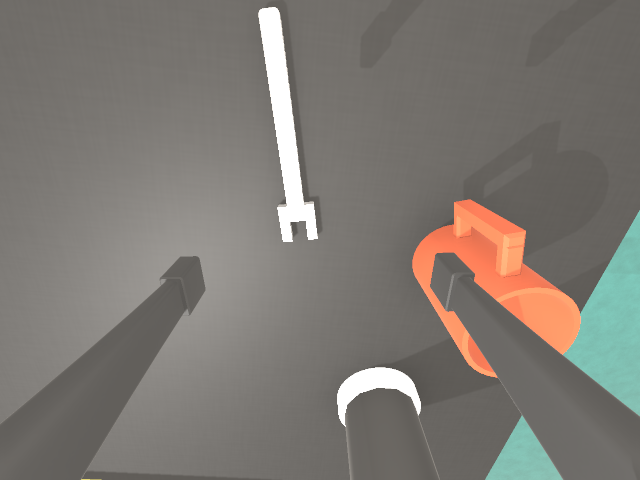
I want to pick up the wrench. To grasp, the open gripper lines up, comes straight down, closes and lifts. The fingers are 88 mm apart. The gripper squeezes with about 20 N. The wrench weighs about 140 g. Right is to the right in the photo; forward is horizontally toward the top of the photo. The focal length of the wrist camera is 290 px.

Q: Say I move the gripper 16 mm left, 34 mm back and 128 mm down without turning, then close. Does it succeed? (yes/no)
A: yes

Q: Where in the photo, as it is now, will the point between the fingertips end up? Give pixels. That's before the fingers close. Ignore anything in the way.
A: (298, 230)

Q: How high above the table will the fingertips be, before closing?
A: 5 mm

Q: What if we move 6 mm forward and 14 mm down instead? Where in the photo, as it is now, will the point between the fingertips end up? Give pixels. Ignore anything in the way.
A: (317, 243)

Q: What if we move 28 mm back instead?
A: (318, 329)
